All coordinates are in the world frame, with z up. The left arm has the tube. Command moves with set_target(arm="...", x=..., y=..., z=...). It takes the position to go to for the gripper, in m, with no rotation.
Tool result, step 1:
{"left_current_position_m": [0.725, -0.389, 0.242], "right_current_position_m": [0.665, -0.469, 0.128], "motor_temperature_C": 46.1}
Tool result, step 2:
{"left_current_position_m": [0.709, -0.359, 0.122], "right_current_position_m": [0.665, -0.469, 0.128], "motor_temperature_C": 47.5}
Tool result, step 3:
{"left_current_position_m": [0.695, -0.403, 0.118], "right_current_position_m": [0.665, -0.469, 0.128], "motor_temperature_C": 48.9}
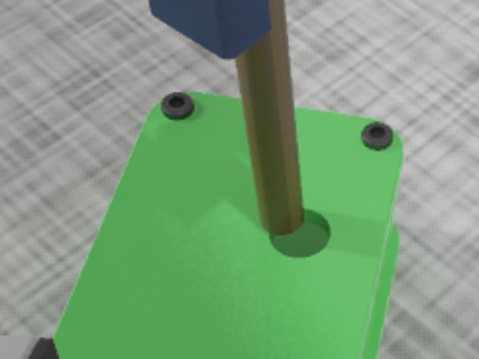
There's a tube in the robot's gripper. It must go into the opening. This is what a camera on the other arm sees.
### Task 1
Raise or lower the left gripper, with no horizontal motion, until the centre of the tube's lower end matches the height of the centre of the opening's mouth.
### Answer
set_target(arm="left", x=0.695, y=-0.403, z=0.116)
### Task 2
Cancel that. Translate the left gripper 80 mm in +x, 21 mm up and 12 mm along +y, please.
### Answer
set_target(arm="left", x=0.775, y=-0.391, z=0.139)
